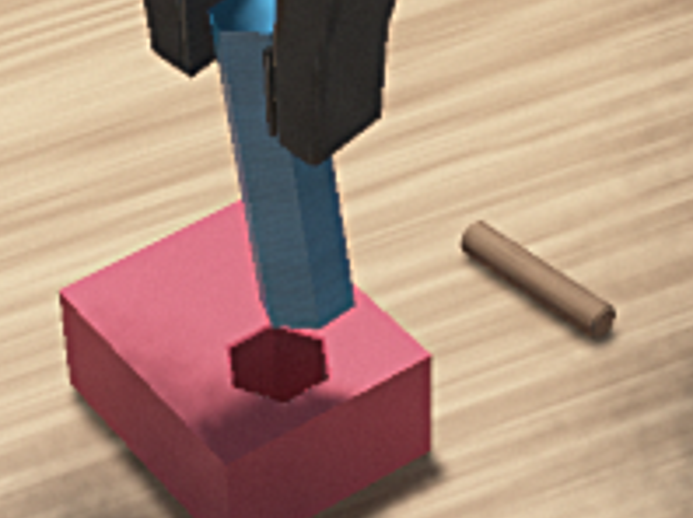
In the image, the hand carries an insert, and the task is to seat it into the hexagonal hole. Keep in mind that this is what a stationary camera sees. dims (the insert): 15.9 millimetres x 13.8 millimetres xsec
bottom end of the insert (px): (307, 302)
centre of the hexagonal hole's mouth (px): (278, 361)
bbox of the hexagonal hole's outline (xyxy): [229, 325, 327, 399]
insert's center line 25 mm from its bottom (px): (285, 169)
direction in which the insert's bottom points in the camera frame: [0.19, 0.87, 0.46]
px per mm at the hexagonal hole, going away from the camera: 4.4
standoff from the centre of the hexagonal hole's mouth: 20.6 mm
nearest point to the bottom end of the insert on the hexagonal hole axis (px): (273, 269)
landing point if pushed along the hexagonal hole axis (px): (312, 394)
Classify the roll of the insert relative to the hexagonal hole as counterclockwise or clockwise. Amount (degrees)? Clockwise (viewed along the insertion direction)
9° counterclockwise
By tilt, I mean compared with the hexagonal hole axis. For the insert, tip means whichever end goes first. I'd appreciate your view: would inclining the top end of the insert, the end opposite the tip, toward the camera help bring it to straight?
Yes
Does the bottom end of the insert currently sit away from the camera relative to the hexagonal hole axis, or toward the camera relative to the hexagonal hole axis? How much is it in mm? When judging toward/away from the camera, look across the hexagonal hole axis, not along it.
7.7 mm toward
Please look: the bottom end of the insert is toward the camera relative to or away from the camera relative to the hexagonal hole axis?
toward
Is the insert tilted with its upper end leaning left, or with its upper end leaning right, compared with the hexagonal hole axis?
left
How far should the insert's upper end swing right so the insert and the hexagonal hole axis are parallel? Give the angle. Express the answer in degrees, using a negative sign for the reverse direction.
5
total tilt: 10°
